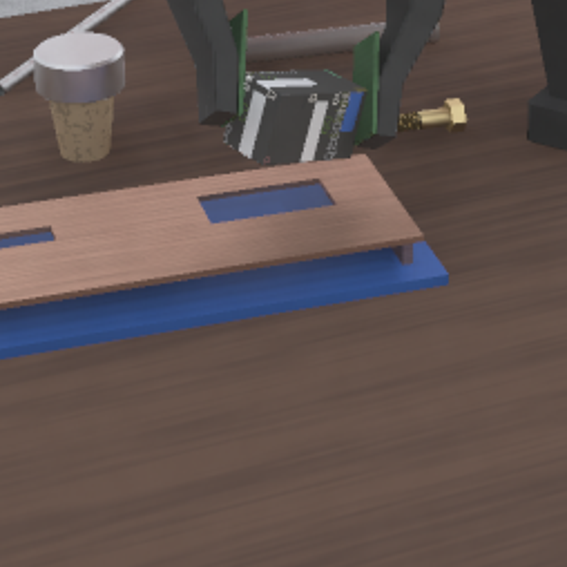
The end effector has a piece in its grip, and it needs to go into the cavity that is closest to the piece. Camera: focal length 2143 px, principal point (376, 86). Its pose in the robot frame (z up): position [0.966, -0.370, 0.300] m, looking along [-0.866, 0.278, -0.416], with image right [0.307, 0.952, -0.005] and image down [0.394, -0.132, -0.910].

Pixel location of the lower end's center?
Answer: (287, 151)

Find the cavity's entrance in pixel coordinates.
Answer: (266, 200)

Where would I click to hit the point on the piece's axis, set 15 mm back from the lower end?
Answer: (300, 102)

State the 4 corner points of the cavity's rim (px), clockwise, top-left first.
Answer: (196, 196), (319, 178), (336, 204), (211, 224)

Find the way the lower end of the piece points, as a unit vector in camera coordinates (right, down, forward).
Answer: [-0.25, 0.93, 0.26]

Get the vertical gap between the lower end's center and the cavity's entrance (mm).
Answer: 14

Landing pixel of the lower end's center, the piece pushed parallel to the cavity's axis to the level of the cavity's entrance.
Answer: (288, 194)

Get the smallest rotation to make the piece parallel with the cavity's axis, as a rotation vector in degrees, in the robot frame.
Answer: [17, 4, 0]

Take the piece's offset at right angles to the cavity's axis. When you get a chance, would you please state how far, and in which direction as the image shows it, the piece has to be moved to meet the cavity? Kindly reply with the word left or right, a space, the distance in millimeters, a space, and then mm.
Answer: left 6 mm

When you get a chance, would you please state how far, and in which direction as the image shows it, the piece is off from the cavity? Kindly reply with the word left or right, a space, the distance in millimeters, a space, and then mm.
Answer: right 6 mm

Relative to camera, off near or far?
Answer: Far

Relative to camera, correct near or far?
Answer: Near

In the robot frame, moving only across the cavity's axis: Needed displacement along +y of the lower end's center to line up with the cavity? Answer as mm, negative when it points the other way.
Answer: -7

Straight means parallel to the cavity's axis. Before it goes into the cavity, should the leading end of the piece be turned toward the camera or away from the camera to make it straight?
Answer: away

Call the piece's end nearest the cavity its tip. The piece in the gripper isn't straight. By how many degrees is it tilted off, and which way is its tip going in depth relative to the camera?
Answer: 8°, tip toward the camera

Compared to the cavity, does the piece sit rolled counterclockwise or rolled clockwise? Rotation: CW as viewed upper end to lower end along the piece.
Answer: counterclockwise

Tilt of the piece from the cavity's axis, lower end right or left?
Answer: left

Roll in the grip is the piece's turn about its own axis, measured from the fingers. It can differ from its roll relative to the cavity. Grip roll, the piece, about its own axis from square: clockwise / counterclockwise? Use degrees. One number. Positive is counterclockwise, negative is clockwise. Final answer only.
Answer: 28

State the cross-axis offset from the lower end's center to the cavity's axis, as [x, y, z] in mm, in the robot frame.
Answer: [2.0, -7.1, 0.0]

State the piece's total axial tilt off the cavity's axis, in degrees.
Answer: 17

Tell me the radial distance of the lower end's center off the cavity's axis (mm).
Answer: 7
